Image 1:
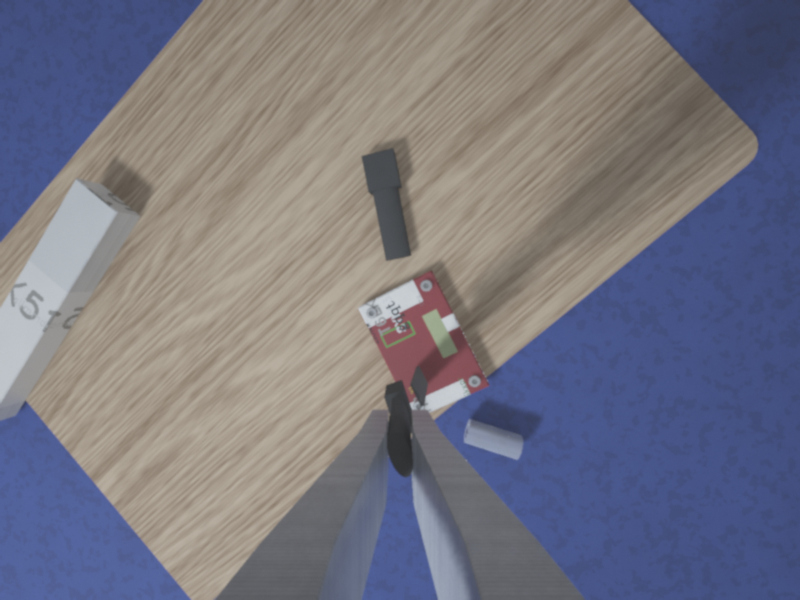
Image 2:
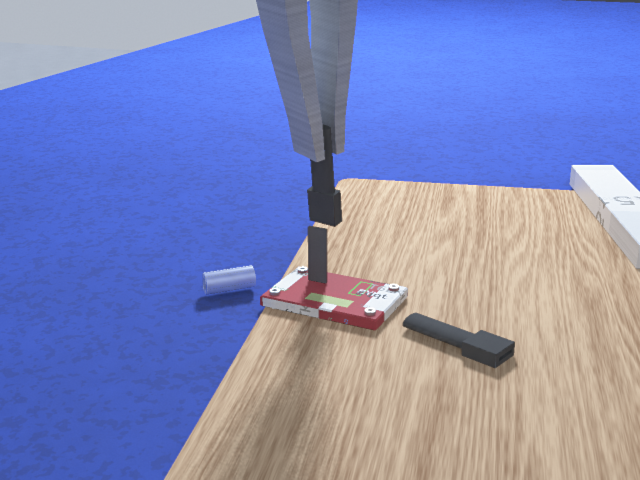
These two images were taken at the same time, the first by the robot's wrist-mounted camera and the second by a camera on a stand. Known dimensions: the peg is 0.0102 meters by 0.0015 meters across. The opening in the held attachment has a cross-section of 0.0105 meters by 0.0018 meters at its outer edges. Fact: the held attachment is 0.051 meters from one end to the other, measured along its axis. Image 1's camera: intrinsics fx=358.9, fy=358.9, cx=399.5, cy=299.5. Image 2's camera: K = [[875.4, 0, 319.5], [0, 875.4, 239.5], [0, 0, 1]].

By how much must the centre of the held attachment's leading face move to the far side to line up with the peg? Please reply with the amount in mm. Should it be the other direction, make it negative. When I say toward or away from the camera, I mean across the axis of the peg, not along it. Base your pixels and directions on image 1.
-4

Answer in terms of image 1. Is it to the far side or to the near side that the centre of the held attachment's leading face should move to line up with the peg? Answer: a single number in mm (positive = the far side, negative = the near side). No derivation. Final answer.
-4

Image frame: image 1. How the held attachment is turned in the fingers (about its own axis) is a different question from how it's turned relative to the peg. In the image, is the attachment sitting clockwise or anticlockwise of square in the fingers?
anticlockwise

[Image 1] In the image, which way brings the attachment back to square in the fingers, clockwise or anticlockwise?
clockwise

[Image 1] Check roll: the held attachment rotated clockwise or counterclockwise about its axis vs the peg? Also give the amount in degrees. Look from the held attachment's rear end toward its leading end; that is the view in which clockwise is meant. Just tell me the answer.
Clockwise, 8.0 degrees

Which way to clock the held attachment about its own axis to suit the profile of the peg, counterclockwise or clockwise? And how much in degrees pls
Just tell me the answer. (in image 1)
Counterclockwise, 8.0 degrees

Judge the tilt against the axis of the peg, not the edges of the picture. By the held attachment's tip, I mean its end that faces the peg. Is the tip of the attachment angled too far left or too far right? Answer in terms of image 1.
Too far left

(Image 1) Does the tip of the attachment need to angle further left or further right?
Further right

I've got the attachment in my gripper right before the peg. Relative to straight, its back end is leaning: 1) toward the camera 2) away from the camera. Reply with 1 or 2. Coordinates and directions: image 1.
1

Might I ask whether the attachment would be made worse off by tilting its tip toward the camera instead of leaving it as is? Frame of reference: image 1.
No
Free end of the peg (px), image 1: [417, 395]
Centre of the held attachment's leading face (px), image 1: [399, 400]
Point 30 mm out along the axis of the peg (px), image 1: [409, 426]
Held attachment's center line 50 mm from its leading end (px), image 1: [399, 452]
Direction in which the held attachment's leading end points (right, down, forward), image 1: [0.00, 0.00, 1.00]
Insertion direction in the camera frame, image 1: [0.13, -0.07, 0.99]
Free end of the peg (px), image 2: [317, 227]
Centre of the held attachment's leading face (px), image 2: [325, 221]
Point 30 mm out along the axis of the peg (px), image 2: [316, 169]
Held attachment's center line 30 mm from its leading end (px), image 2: [322, 166]
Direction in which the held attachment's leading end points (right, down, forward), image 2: [0.07, 0.87, 0.49]
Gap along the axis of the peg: 1 mm
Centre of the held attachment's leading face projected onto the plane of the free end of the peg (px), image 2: [325, 223]
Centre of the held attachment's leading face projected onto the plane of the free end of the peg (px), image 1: [400, 399]

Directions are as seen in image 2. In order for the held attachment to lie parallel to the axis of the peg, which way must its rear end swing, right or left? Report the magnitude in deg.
Right, 3.5 degrees
